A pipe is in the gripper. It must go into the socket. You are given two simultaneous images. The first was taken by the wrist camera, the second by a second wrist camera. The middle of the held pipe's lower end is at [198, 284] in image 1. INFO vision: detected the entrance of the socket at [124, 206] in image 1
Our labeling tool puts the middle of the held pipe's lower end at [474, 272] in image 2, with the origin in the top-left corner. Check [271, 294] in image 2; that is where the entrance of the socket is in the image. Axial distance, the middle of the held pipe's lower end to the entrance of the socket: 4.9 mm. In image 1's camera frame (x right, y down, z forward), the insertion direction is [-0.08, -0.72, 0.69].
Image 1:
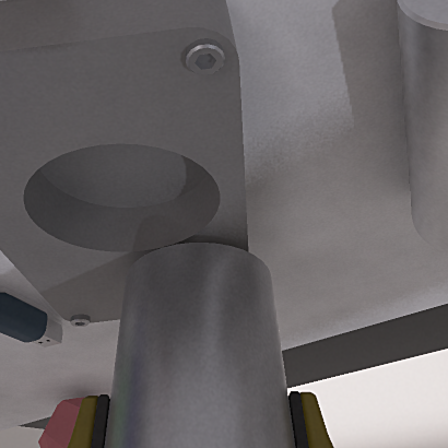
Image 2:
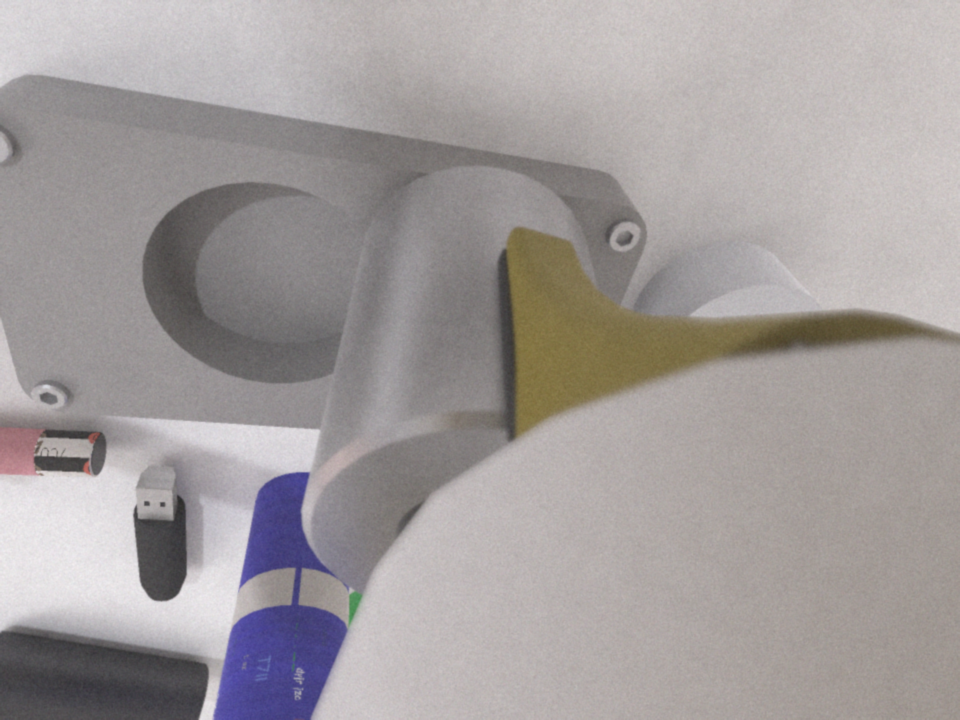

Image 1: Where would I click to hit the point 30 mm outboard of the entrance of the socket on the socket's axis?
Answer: [118, 349]
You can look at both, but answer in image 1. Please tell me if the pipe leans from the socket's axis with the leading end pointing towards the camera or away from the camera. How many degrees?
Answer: away, 5 degrees
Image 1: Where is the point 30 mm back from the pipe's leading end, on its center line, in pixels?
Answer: [199, 409]
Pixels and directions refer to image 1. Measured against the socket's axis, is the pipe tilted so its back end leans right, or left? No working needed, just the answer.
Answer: left
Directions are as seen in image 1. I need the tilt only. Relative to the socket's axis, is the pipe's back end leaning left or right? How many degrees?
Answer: left, 4 degrees
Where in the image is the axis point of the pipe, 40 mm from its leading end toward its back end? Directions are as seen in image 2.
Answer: [476, 443]
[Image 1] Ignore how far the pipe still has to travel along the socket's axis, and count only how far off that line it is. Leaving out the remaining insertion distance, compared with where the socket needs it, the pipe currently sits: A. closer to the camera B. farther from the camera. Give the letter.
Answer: B
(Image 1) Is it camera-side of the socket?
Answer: No.
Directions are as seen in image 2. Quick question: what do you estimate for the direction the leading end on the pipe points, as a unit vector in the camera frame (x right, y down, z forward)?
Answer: [-0.01, -0.66, 0.75]
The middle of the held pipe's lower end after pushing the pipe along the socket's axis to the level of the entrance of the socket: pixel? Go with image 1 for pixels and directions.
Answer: [197, 267]
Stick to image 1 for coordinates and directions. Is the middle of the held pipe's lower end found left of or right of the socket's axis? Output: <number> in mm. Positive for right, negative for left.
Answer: 17.6
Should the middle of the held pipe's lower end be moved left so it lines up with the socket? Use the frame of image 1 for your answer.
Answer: yes
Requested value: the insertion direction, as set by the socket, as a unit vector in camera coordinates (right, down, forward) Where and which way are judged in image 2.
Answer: [-0.12, -0.63, 0.77]
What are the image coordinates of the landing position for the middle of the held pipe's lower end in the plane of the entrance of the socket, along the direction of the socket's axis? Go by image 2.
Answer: [471, 258]
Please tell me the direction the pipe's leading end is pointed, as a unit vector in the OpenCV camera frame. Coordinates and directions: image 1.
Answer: [-0.02, -0.66, 0.75]
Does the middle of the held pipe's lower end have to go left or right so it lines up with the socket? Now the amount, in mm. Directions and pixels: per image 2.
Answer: left, 36.0 mm
